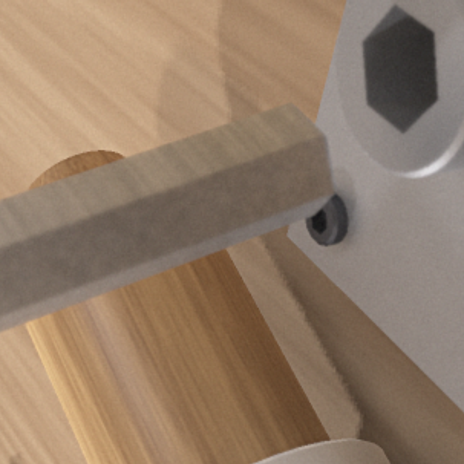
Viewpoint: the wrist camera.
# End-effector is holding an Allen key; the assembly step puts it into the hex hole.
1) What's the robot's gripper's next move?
Tilt the Allen key's rear end 10° toward the top of the picture and 7° to the near side, pivoting on its tip. Twist it 4° counterclockwise, as seen from its rear end. Move the Allen key 5.2 mm toward the top of the picture and 3.7 mm to the near side. Then push it straight in.
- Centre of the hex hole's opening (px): (399, 69)
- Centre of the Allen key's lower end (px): (308, 157)
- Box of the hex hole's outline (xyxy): [362, 7, 438, 130]
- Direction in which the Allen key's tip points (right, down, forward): [0.88, -0.35, 0.32]
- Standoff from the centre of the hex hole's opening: 5.9 mm
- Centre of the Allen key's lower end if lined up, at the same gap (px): (331, 77)
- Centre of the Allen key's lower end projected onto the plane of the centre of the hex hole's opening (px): (373, 147)
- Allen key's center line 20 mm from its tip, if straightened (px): (52, 195)
